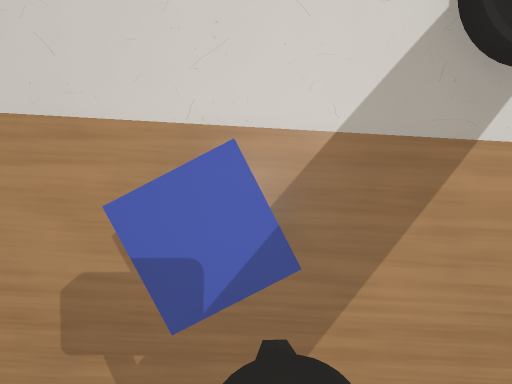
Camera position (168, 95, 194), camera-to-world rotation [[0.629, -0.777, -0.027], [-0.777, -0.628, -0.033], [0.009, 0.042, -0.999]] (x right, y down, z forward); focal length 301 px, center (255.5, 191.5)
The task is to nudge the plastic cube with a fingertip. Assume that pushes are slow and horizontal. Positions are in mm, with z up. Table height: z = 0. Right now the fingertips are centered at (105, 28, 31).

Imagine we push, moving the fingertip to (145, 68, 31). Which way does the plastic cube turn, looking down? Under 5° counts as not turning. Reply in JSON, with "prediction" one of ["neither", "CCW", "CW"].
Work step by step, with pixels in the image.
The push goes from (274, 343) to (264, 242).
In the image, it goes mostly up.
The center of mass is at (212, 226).
The push's line passes right of the center of mass.
Pushing up, right of the center of mass, turns it counterclockwise.
Answer: {"prediction": "CCW"}

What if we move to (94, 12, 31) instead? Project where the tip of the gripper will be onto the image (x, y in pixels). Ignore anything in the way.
(284, 376)

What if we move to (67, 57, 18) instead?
(194, 350)

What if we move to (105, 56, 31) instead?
(235, 312)

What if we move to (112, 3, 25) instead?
(315, 355)

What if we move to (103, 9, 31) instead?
(299, 365)

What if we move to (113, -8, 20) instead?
(329, 360)
